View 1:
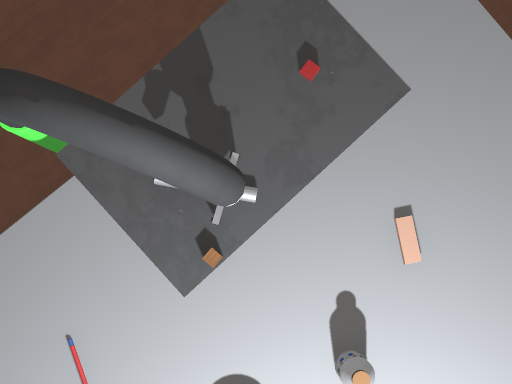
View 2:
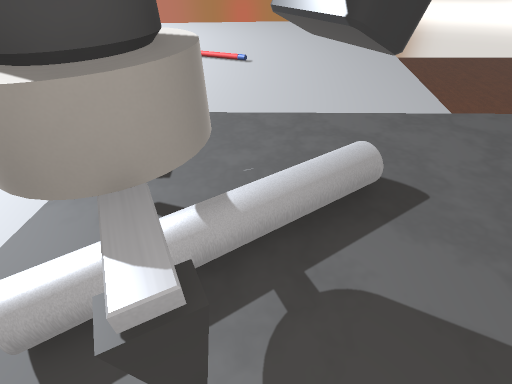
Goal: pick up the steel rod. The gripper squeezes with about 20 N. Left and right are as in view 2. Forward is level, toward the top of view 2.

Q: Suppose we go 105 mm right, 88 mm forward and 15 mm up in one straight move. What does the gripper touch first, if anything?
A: Nothing
